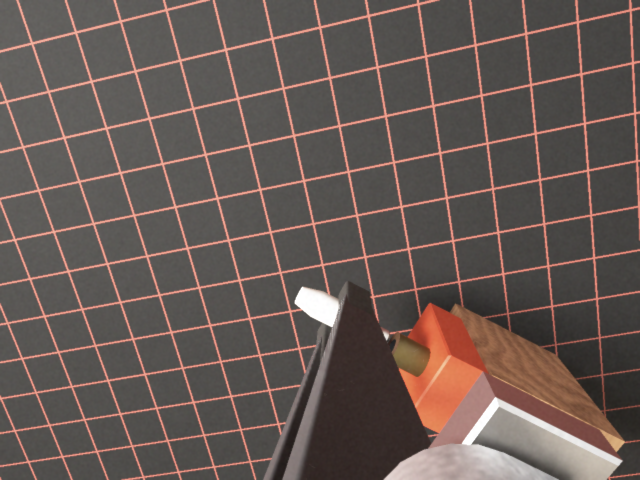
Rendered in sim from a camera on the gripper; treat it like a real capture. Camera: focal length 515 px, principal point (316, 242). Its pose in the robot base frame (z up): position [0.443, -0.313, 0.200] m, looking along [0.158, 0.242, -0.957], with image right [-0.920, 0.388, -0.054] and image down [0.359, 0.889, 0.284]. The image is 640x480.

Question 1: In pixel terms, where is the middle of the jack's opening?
(391, 347)
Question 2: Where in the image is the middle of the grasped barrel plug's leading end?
(387, 339)
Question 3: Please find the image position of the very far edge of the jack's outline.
(389, 345)
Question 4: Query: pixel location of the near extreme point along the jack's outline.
(393, 348)
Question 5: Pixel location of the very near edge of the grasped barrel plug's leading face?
(388, 339)
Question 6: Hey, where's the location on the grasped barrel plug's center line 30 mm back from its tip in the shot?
(310, 300)
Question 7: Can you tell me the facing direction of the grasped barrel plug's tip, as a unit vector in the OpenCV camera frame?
[0.89, 0.45, 0.08]
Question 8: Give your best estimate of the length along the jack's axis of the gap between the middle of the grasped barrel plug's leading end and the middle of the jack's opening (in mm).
1.9 mm
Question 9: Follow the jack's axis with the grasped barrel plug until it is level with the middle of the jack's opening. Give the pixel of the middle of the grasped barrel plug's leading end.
(392, 341)
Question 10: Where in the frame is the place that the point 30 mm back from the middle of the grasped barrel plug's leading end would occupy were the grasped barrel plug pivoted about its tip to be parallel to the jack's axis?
(310, 300)
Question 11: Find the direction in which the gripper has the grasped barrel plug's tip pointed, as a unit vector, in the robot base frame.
[-0.64, 0.77, 0.00]
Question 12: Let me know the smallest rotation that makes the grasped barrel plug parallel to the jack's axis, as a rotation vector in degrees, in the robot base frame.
[0, 0, 0]
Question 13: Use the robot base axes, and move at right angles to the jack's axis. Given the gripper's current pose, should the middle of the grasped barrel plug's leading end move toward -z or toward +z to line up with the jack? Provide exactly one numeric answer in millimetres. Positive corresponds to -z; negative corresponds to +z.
-2.3
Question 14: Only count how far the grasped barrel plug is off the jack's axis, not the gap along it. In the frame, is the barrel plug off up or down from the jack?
up
